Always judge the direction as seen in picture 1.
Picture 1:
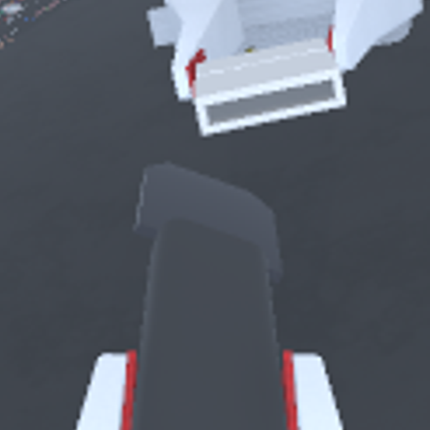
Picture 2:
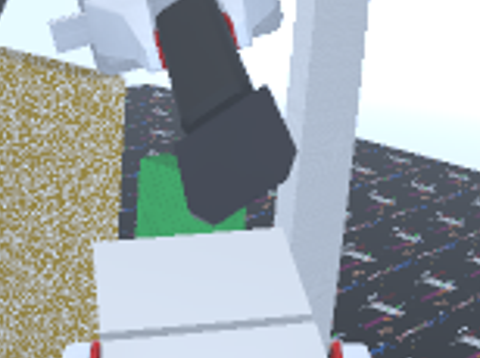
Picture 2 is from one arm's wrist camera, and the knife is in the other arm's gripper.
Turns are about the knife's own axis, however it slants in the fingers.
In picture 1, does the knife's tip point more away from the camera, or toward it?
Away
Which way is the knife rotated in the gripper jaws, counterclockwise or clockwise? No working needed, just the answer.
Clockwise
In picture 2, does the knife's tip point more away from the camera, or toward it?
Toward
